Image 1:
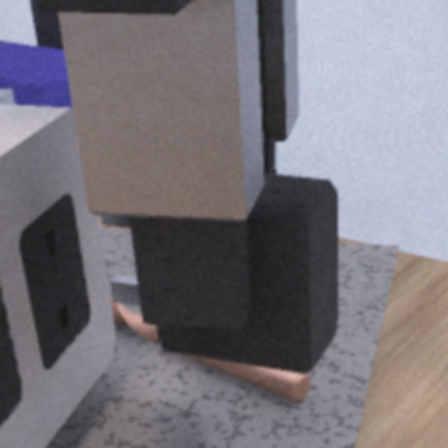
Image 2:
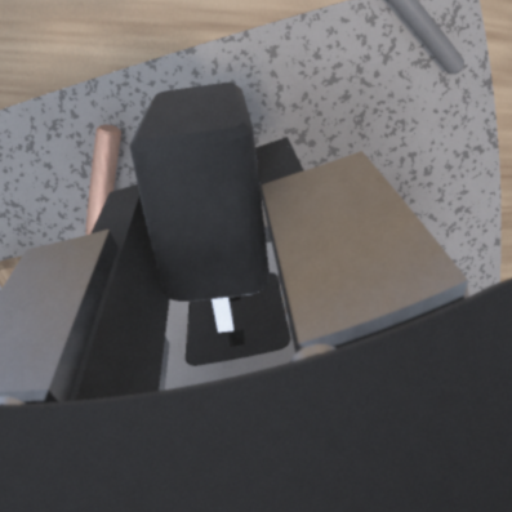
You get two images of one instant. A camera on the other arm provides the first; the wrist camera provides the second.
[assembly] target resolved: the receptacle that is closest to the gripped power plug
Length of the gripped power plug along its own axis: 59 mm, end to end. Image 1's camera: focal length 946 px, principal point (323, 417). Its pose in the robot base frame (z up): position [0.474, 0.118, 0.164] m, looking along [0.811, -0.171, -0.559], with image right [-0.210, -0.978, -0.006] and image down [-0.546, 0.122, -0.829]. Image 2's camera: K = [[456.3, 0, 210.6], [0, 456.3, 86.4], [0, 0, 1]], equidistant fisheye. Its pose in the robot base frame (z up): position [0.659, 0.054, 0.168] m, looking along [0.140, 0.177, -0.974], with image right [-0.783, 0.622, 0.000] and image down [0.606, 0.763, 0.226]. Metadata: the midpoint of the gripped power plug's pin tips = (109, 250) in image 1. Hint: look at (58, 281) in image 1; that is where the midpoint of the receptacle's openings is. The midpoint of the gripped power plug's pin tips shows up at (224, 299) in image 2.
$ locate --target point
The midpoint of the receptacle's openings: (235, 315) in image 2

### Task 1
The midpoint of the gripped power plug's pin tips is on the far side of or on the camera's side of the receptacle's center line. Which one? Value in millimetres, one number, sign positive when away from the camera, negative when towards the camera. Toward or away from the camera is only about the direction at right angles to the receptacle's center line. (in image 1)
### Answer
-5.0
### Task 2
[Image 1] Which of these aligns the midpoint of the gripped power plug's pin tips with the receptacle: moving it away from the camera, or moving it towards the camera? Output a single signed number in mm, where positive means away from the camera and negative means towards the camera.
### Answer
5.0
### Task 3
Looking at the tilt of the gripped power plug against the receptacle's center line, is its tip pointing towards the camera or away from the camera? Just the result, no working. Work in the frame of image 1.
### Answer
away
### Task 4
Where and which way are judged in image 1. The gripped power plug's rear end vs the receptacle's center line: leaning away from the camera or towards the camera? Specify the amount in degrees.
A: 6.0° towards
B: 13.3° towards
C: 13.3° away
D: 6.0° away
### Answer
A
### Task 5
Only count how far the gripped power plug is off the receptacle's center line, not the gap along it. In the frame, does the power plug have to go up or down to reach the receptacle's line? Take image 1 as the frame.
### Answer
It has to go down in the frame.
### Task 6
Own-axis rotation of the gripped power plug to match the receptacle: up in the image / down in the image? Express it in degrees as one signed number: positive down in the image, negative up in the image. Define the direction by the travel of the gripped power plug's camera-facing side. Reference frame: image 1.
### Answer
0.0
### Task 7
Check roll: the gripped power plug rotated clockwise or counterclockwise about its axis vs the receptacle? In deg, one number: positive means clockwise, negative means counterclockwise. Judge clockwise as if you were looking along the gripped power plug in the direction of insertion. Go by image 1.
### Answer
0.0
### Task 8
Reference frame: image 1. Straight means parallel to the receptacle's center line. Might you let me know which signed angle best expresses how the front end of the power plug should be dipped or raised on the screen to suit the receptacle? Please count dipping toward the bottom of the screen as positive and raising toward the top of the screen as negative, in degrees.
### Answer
+2.9°
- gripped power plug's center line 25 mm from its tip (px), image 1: (196, 262)
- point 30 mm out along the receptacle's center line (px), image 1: (163, 290)
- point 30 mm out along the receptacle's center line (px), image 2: (211, 243)
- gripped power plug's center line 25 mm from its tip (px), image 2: (212, 228)
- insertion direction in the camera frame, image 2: [0.26, 0.94, 0.22]
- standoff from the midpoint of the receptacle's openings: 16.2 mm
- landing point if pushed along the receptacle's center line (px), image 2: (237, 336)
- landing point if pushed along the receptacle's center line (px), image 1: (51, 245)
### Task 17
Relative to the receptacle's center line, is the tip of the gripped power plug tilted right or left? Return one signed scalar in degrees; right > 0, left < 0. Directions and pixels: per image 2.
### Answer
-6.5
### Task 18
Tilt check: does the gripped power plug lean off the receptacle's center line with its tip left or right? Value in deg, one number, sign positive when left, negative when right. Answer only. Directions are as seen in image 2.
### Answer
6.5
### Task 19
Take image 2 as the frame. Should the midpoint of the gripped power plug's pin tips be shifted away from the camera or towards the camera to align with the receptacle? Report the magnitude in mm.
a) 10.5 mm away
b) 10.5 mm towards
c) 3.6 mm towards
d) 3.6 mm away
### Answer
a
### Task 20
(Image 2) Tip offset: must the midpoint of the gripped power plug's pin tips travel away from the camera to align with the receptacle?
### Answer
yes
